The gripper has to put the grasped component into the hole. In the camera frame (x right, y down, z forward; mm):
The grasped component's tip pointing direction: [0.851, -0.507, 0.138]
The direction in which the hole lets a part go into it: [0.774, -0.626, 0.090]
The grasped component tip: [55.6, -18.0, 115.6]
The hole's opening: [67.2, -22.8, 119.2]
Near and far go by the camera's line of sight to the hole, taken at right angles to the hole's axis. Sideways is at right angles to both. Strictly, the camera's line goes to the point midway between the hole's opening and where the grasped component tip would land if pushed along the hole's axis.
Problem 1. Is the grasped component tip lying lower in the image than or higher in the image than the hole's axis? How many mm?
3.0 mm higher

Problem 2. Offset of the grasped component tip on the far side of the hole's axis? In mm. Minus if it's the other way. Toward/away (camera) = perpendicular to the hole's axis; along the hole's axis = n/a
-3.1

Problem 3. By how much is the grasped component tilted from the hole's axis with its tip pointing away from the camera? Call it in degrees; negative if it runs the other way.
4

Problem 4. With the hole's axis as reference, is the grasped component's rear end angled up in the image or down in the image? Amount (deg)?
7° up
